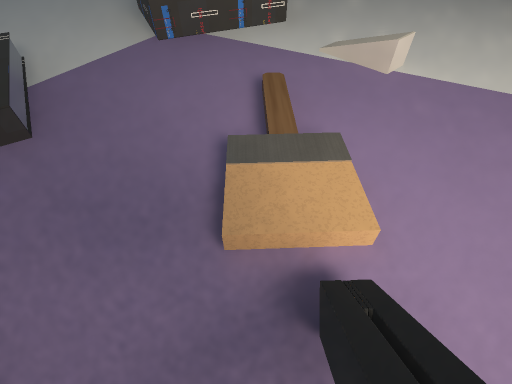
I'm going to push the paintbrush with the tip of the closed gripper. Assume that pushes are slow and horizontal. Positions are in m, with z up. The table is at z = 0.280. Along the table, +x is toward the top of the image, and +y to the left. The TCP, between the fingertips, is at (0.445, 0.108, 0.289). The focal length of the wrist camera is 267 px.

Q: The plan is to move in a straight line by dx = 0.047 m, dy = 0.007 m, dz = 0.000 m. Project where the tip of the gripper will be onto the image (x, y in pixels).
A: (308, 206)

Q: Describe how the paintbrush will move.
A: It slides along with almost no turn.
